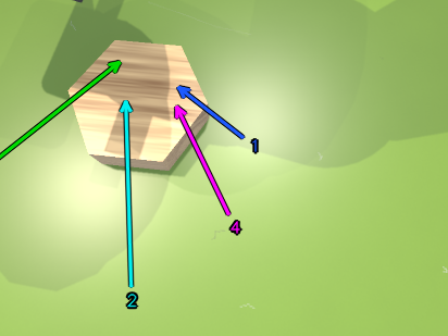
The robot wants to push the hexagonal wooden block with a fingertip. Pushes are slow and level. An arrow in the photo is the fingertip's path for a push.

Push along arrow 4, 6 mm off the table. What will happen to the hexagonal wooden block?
It slides, and turns counterclockwise by about 25° (seen from above).
